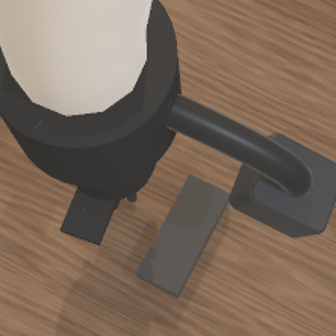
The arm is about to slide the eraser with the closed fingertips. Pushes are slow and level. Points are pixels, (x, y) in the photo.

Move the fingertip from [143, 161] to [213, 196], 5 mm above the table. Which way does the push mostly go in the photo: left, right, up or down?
right

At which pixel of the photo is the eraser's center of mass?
[183, 235]

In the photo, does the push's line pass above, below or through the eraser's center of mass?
Above it

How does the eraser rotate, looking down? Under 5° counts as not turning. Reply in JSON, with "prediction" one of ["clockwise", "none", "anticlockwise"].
{"prediction": "clockwise"}
